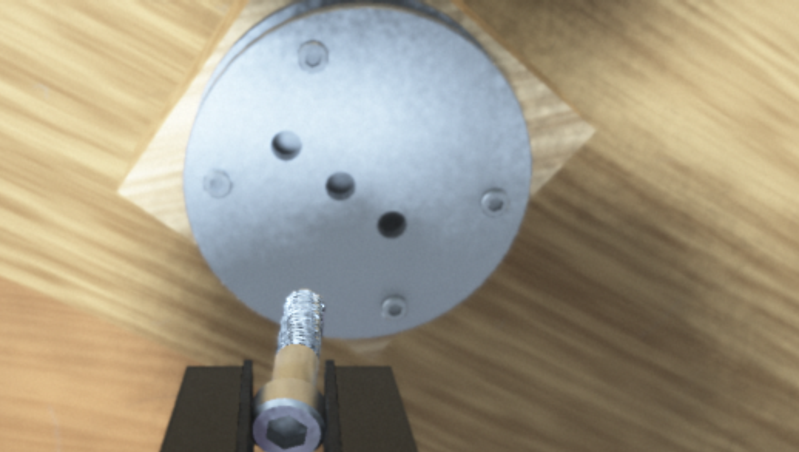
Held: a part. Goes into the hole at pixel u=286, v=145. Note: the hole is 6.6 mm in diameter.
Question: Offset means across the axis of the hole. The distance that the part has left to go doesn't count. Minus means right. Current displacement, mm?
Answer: -2.6 mm
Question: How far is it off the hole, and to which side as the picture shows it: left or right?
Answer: 2.6 mm to the right
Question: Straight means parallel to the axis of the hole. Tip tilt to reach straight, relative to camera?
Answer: 2° away from the camera.
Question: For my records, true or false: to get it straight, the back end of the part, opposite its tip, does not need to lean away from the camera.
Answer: True
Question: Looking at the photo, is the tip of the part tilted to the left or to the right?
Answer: To the right.
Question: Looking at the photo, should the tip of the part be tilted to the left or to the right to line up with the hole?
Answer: To the left.
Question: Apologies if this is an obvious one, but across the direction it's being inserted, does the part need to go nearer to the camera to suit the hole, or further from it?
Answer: further
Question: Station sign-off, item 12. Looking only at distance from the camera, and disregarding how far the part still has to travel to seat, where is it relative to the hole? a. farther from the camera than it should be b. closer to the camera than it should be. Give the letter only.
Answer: b
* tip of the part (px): (305, 306)
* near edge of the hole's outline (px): (286, 130)
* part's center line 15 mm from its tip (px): (294, 377)
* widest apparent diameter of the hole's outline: 31 px
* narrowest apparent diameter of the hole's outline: 30 px
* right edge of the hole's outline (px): (301, 145)
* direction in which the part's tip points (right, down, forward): [0.09, -0.58, 0.81]
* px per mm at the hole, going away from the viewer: 4.6
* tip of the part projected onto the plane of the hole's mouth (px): (298, 92)
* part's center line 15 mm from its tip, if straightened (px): (307, 374)
